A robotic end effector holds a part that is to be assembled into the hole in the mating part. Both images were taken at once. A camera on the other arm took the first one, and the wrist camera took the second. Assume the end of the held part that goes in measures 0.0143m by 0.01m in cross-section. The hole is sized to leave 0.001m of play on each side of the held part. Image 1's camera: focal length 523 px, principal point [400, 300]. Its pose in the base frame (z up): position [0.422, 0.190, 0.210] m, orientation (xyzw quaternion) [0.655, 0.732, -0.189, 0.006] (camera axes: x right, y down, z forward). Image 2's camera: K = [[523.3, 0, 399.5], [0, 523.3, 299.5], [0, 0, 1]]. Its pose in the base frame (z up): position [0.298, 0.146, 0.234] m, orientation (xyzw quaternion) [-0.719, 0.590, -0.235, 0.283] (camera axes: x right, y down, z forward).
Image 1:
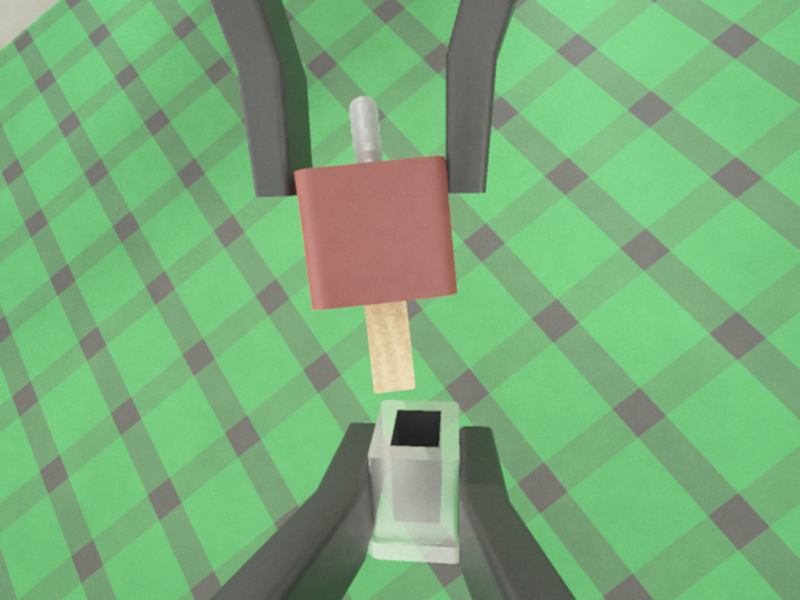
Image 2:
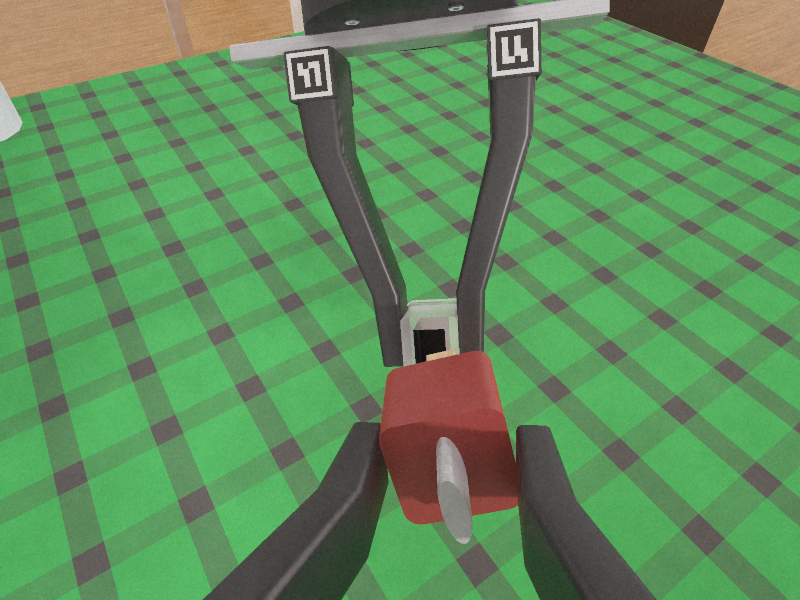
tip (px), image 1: [393, 383]
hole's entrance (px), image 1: [416, 427]
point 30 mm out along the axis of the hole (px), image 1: [414, 319]
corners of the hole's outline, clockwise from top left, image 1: [397, 409], [441, 410], [439, 447], [389, 446]
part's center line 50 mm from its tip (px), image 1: [371, 187]
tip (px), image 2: [444, 368]
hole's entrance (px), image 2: [430, 350]
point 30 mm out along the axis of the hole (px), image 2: [421, 375]
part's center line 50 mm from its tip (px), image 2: [451, 460]
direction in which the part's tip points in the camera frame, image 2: [0.04, -0.39, 0.92]
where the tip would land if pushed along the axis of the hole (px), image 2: [446, 359]
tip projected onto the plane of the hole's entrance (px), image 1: [395, 418]
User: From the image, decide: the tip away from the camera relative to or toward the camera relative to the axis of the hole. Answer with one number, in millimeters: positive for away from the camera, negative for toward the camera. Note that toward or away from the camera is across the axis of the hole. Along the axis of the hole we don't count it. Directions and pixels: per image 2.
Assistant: 1.7
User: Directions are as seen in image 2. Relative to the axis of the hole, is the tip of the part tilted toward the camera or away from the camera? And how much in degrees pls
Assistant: toward, 10°
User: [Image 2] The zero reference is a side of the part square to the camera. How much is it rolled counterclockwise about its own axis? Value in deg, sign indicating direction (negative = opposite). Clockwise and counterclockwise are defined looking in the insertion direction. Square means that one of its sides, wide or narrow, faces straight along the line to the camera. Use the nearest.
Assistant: 10
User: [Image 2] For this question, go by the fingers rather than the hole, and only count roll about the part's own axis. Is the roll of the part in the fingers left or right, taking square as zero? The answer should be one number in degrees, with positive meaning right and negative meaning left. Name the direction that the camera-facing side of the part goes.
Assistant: -11
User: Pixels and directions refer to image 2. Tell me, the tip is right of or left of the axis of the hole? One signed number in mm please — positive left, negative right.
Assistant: -7.0
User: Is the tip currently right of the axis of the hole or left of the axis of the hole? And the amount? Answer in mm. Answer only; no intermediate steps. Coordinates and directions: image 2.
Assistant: right, 7.0 mm
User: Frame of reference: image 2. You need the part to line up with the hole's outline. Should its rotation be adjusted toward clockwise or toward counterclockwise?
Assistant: It should be adjusted toward clockwise.
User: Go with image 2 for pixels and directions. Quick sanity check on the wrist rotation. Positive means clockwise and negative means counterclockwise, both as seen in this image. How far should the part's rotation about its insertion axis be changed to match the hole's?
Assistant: 10°
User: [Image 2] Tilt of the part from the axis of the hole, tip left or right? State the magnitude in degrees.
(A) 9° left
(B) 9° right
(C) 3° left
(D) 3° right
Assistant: A
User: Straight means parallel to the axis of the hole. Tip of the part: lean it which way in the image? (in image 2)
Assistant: Right
